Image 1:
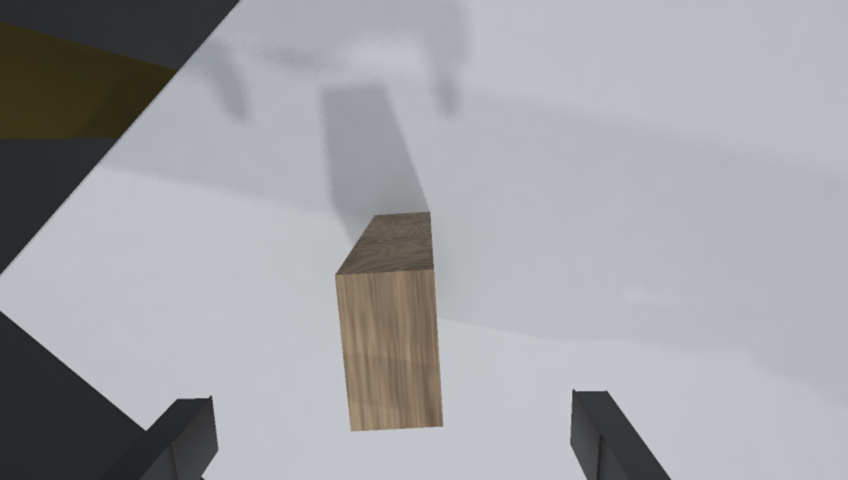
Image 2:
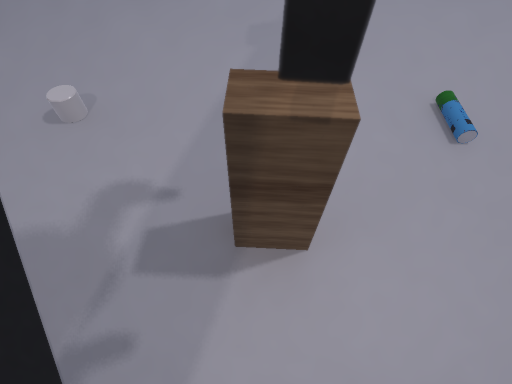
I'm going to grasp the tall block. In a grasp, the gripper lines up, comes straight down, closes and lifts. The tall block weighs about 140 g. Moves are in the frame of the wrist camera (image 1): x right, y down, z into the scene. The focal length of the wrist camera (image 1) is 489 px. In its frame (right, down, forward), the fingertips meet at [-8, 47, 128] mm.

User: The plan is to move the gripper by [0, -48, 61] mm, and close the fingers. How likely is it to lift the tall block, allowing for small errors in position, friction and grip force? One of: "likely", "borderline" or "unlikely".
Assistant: borderline

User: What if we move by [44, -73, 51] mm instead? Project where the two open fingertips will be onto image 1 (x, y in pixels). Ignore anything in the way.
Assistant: [394, 171] and [649, 166]
